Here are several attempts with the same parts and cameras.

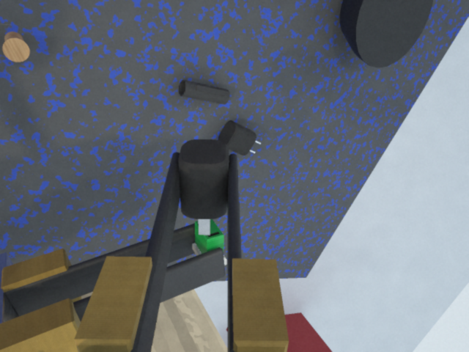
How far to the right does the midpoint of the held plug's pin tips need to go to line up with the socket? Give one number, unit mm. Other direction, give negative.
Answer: 2
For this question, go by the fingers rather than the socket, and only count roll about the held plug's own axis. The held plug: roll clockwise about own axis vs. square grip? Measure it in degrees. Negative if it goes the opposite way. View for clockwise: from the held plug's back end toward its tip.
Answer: 0
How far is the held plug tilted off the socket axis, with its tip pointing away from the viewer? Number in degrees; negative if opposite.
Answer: 0
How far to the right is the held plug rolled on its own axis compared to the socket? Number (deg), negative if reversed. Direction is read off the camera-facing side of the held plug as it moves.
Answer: -26
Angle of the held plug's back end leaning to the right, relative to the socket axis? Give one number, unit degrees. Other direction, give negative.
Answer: 0
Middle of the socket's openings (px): (209, 227)
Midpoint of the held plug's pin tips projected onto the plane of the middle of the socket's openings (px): (204, 229)
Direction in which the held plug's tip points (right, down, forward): [-0.04, 0.85, 0.52]

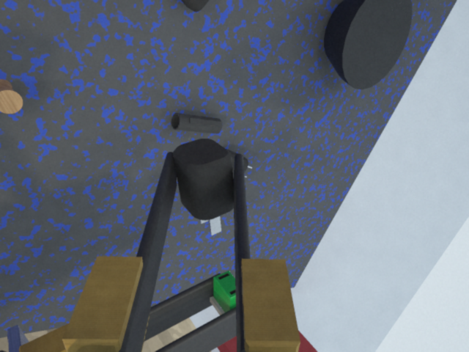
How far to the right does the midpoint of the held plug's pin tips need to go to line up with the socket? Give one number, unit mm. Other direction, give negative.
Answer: 12
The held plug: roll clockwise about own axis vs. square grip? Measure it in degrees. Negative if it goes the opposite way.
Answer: -31
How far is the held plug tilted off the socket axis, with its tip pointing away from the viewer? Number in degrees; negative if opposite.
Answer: -1
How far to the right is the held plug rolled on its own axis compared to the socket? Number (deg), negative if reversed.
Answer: -1
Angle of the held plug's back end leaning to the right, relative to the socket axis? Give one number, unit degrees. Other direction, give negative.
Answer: -6
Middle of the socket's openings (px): (229, 283)
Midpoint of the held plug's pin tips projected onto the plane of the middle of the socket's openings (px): (210, 262)
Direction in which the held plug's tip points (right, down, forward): [0.06, 0.85, 0.52]

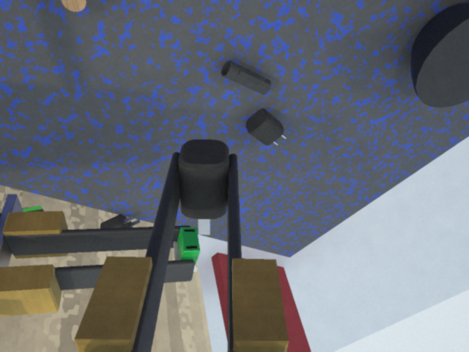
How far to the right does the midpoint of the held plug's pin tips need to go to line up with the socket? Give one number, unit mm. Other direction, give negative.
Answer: -6
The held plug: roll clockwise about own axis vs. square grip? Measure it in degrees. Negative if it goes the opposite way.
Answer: 0
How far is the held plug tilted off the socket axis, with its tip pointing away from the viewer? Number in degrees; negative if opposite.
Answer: -11
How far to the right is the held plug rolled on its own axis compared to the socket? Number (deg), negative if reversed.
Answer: -12
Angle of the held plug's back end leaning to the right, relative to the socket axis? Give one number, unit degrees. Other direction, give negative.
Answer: -15
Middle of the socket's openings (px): (190, 238)
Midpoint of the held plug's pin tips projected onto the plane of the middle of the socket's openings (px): (196, 250)
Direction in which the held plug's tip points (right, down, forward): [-0.04, 0.85, 0.53]

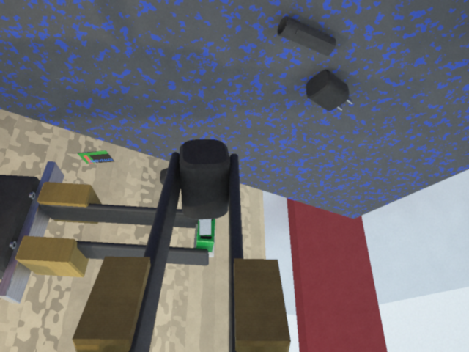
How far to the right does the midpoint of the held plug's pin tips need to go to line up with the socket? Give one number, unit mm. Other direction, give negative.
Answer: 1
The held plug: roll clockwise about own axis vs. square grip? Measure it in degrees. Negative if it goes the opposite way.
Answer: -6
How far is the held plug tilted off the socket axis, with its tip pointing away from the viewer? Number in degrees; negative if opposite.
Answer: -26
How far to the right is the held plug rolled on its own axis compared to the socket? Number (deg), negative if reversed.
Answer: 6
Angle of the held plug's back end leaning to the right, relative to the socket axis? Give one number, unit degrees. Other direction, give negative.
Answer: -8
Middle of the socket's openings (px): (206, 227)
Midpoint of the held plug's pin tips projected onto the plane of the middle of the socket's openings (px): (203, 236)
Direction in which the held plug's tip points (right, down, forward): [-0.04, 0.85, 0.53]

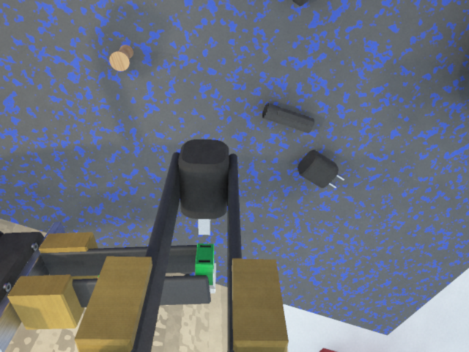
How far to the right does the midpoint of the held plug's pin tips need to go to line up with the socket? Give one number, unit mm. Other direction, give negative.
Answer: 0
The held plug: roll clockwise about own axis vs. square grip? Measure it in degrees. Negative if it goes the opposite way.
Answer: 0
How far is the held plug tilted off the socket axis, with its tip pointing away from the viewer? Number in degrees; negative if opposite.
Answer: 0
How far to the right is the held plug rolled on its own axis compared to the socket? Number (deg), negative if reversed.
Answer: 0
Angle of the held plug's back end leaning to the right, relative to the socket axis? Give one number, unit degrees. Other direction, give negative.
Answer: 0
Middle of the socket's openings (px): (205, 253)
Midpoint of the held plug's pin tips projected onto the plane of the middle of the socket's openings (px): (205, 253)
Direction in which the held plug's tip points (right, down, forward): [-0.04, 0.85, 0.53]

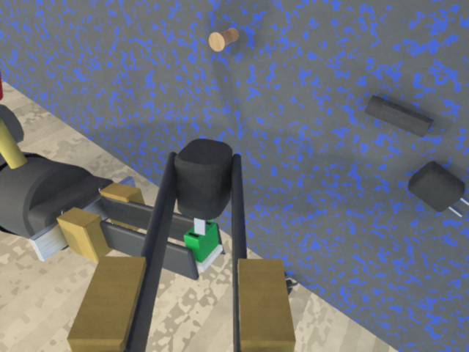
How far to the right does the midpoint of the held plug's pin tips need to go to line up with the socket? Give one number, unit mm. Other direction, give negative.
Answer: -3
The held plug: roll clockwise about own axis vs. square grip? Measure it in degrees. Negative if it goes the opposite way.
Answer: 20
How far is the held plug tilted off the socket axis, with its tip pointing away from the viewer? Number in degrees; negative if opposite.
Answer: 2
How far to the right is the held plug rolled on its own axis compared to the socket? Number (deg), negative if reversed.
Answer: 12
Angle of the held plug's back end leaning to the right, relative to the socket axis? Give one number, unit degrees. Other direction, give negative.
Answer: 6
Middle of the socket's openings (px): (200, 228)
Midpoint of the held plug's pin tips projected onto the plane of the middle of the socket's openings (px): (205, 231)
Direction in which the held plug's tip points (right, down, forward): [-0.04, 0.85, 0.53]

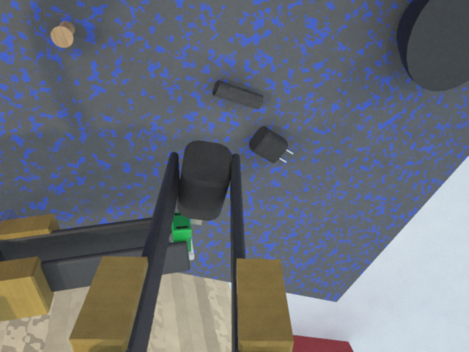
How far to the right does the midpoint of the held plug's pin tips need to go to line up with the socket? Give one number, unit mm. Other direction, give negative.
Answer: -9
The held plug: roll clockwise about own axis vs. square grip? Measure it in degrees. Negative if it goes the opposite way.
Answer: 2
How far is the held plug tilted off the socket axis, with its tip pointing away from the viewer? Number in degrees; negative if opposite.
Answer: 20
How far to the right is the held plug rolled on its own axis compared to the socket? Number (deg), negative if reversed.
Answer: -11
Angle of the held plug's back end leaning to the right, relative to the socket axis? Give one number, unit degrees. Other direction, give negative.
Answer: 5
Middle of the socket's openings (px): (181, 220)
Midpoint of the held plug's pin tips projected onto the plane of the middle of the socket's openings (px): (196, 219)
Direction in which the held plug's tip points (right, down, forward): [-0.19, 0.62, 0.76]
